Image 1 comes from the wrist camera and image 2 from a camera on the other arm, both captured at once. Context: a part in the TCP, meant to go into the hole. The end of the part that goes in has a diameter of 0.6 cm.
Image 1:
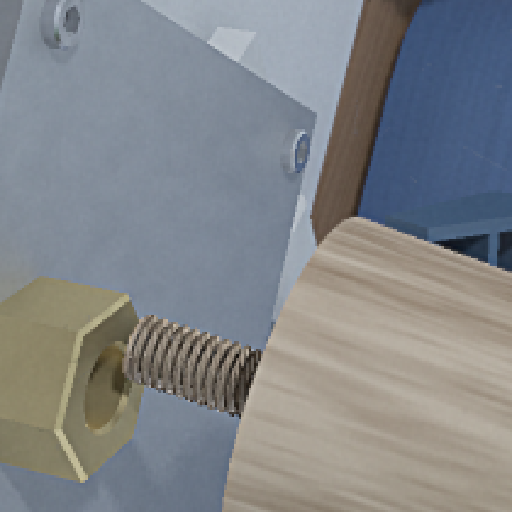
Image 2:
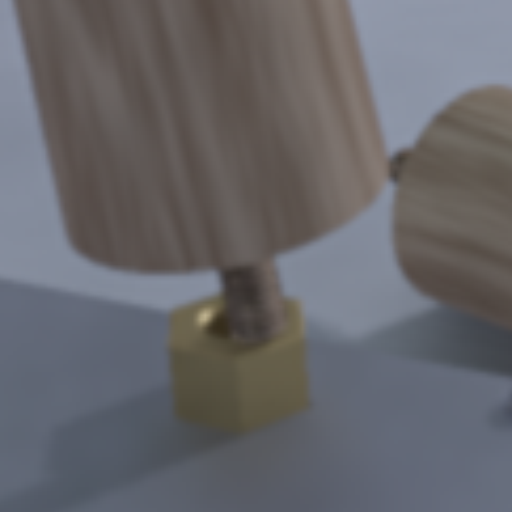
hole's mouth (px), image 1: (109, 388)
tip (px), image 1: (138, 346)
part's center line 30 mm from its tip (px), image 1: (476, 459)
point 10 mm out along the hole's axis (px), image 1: (217, 413)
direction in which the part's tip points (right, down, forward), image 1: [-0.93, -0.26, 0.27]
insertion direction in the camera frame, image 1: [-0.93, -0.14, 0.35]
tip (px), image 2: (260, 326)
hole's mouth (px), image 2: (236, 319)
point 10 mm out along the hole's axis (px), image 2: (229, 231)
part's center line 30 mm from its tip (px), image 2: (194, 48)
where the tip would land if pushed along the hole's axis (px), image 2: (260, 334)
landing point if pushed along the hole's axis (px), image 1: (129, 344)

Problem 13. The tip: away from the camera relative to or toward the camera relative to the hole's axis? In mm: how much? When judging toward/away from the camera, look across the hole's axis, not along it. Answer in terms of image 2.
toward, 3.5 mm

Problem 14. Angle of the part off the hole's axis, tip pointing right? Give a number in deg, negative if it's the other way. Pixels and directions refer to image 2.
+8

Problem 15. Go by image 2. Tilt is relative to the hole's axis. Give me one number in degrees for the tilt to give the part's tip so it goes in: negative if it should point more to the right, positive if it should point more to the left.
+8°

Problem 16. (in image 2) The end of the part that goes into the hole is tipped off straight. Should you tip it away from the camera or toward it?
toward

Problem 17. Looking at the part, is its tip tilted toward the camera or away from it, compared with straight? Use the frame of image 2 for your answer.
away
